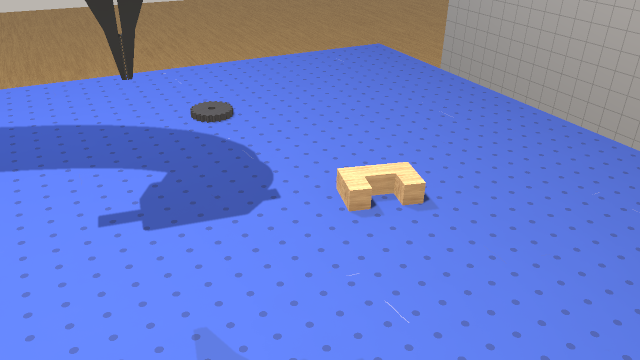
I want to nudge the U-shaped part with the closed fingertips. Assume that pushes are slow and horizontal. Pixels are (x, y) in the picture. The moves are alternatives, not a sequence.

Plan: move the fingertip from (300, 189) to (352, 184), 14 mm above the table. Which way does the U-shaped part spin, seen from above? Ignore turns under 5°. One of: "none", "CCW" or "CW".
none

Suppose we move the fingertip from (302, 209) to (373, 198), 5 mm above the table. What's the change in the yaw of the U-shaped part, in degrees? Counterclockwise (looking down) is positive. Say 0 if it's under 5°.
18

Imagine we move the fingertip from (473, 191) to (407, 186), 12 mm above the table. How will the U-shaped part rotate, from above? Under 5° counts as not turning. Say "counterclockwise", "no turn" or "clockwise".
no turn

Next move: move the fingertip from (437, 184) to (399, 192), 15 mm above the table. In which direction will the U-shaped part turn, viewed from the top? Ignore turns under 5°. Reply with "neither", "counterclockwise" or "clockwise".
clockwise

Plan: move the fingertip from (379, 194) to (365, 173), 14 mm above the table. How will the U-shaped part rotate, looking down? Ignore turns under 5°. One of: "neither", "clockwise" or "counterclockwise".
clockwise

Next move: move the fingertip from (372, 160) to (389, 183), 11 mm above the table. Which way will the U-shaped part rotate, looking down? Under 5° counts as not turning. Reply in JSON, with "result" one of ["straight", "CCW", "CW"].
{"result": "CW"}
